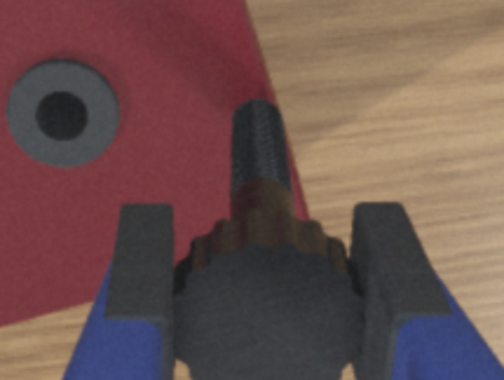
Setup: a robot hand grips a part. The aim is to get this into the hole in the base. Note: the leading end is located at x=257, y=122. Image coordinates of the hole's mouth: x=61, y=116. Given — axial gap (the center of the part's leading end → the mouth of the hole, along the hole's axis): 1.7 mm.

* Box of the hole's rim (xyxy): [35, 91, 88, 141]
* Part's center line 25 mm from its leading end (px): x=260, y=177
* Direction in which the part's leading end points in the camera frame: [0.04, -0.51, 0.86]
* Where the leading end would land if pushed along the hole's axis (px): x=256, y=118
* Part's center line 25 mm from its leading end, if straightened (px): x=268, y=178

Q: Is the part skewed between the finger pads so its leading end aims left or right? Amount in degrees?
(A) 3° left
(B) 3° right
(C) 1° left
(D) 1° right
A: B
